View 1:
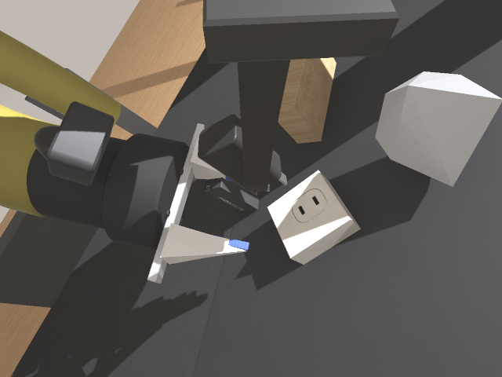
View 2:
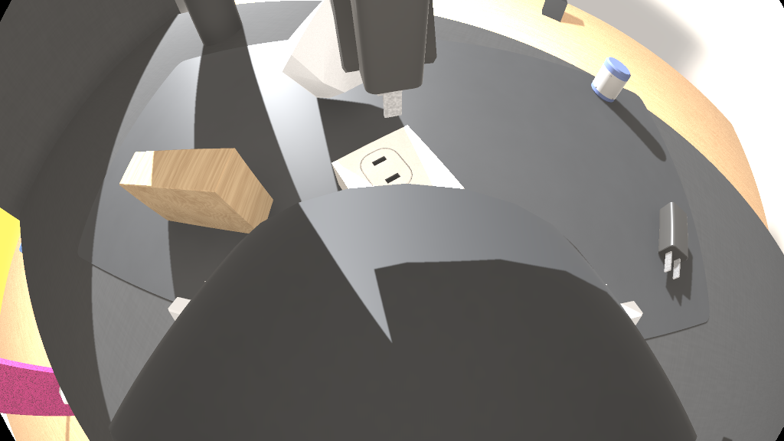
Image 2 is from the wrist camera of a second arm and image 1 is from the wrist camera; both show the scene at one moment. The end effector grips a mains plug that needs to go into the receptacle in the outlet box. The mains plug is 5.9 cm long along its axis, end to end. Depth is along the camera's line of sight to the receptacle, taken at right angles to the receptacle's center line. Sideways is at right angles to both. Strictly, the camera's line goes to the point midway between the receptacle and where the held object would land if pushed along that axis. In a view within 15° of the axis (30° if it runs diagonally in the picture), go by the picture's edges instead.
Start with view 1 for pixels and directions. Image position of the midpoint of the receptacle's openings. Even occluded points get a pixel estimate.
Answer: [308, 205]
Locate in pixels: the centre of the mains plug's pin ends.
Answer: [277, 184]
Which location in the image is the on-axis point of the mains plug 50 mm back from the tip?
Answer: [226, 144]
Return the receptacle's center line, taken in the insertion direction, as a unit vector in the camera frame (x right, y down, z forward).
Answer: [0.57, 0.39, 0.72]
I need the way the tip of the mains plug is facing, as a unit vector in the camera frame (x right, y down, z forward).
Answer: [0.58, 0.40, 0.71]
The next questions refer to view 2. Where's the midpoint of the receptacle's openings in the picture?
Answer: [385, 169]
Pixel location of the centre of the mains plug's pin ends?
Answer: [388, 104]
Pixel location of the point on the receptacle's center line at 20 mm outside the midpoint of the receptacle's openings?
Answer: [384, 144]
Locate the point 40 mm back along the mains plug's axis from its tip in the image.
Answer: [385, 6]
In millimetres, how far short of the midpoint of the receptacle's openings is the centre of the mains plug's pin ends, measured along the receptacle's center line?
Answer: 44.2 mm
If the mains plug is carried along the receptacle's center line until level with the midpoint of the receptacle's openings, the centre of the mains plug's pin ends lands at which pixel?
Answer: [390, 169]
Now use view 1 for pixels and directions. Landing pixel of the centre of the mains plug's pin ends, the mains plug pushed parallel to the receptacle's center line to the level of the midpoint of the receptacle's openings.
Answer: [307, 208]
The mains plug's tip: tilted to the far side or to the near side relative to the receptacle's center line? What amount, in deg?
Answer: Near side, 0.7°
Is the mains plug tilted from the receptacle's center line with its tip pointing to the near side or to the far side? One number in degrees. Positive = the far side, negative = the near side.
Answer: -0.7
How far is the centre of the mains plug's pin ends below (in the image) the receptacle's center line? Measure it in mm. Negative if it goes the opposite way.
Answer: +1.9
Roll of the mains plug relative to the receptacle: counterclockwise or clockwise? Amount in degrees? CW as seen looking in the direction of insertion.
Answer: Clockwise, 19.1°
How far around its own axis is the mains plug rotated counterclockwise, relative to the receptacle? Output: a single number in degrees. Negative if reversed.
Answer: -19.1
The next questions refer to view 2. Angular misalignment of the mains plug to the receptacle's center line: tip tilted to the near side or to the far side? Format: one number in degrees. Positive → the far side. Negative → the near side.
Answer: +0.4
